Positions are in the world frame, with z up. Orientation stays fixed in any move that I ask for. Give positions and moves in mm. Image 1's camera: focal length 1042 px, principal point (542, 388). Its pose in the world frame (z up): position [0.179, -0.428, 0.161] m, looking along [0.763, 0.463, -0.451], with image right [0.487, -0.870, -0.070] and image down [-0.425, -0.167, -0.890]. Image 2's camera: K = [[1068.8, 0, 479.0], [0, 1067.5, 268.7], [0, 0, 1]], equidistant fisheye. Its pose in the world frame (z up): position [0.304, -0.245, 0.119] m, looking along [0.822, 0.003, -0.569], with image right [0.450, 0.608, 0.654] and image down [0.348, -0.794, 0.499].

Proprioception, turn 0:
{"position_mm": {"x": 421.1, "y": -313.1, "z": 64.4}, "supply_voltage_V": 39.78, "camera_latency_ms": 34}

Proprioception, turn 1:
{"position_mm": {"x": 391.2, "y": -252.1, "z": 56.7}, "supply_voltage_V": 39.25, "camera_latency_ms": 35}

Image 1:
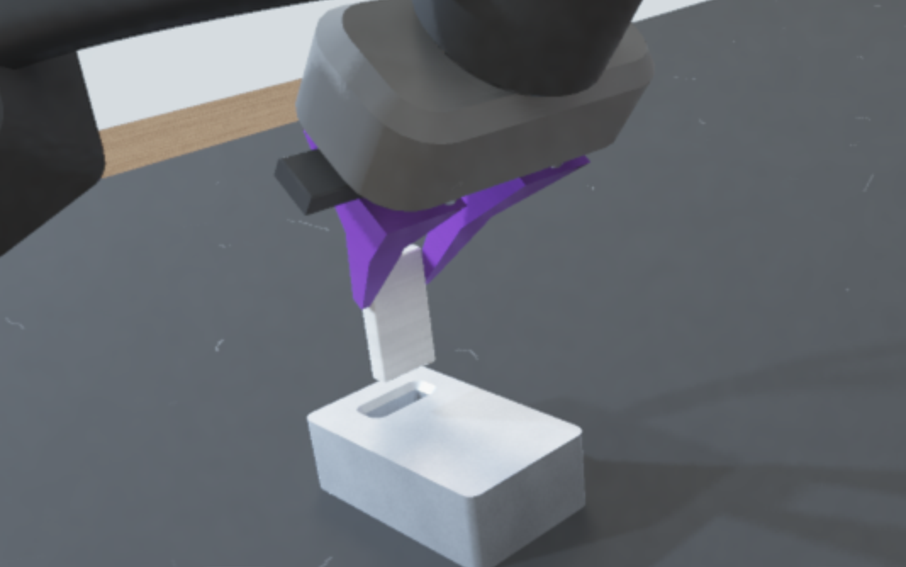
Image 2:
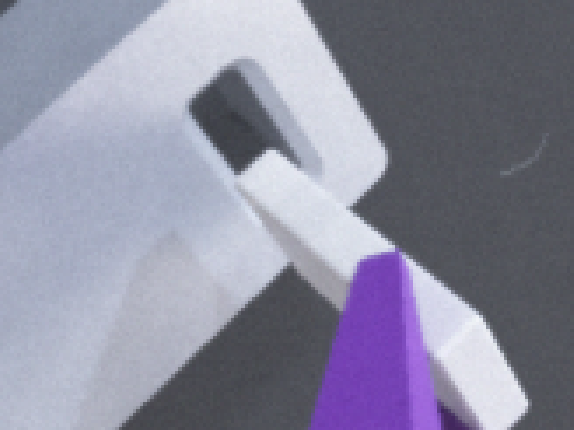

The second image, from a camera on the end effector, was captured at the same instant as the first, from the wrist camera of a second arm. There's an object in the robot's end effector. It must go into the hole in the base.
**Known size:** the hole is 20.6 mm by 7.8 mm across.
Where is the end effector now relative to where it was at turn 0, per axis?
{"x": -29.9, "y": 61.0, "z": -7.7}
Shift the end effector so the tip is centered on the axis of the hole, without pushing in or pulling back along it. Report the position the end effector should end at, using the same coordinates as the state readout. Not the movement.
{"x": 390.3, "y": -248.2, "z": 56.7}
